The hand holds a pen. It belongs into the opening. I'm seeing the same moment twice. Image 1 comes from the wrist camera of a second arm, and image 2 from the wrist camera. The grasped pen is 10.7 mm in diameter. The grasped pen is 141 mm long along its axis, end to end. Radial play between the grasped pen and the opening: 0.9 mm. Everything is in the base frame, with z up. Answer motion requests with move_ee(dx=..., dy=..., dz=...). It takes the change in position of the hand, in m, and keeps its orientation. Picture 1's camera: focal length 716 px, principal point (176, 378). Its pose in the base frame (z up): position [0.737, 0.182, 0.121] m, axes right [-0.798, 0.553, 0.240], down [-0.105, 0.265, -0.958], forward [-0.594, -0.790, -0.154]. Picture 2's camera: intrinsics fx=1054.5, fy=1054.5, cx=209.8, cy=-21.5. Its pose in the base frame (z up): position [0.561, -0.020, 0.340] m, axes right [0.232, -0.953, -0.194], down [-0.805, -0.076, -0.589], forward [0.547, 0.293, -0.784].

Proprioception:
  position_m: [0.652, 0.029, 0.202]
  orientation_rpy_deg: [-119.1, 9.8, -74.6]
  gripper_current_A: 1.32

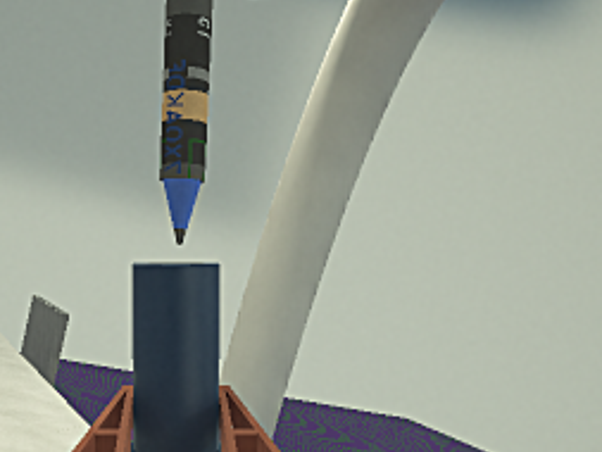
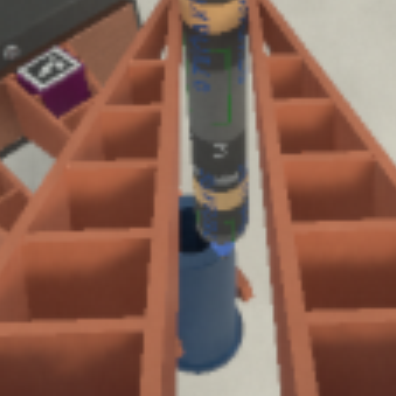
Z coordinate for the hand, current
0.202

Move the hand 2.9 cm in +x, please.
move_ee(dx=0.029, dy=0.000, dz=0.000)
